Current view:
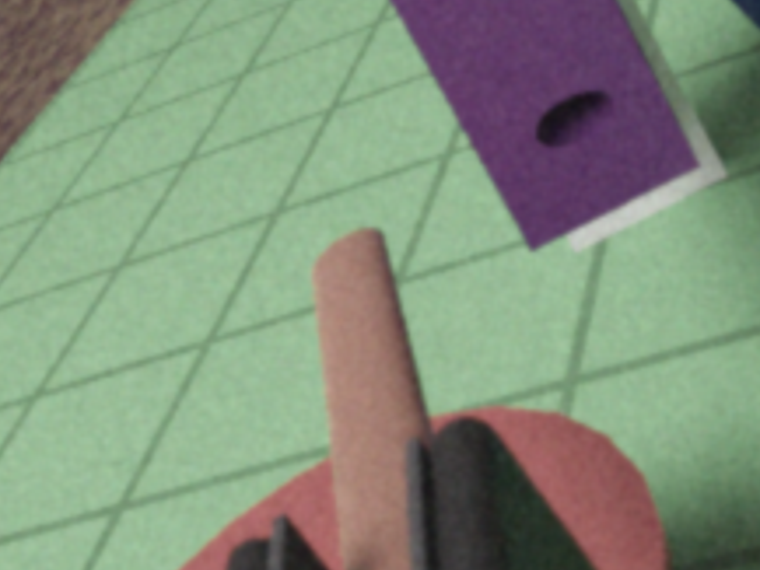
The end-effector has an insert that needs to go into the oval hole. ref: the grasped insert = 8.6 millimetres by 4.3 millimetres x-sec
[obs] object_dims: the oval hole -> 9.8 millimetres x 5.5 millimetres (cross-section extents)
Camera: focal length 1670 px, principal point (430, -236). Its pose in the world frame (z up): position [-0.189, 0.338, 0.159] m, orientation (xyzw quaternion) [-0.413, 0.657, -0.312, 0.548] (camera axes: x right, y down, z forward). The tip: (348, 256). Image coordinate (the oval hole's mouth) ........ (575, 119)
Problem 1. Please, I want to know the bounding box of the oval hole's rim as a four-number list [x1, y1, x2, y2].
[535, 90, 614, 147]
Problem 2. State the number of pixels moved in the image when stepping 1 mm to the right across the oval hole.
8.9
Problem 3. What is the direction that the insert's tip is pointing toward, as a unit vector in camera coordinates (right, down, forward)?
[-0.11, -0.05, 0.99]
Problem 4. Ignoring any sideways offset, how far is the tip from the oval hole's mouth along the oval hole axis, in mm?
19.2 mm
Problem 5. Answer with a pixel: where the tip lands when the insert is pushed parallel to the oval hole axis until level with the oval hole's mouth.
(346, 173)
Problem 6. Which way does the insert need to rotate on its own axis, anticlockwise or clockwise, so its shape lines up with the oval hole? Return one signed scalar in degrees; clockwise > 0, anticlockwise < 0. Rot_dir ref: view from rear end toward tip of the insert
5
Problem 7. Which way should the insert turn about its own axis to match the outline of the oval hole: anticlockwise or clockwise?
Clockwise
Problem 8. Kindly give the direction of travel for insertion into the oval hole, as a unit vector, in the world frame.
[1.00, 0.00, 0.00]
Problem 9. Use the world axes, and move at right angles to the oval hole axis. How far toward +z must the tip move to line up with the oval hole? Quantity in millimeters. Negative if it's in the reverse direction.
-6.7
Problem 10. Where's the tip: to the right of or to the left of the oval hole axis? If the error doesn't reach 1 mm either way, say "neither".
Left
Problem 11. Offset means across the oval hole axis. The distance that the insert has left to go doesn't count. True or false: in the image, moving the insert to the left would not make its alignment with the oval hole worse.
False
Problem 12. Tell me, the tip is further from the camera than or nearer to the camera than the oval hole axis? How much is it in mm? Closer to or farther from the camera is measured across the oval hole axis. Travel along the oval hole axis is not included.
Further, 1.4 mm
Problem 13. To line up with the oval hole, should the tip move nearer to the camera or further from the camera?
Nearer
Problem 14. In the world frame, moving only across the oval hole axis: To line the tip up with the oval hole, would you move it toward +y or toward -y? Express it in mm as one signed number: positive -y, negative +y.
25.5
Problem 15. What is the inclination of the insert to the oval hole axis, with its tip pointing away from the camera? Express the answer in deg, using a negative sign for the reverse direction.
8
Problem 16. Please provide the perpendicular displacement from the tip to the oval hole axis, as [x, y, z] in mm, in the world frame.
[0.0, -25.5, -6.7]
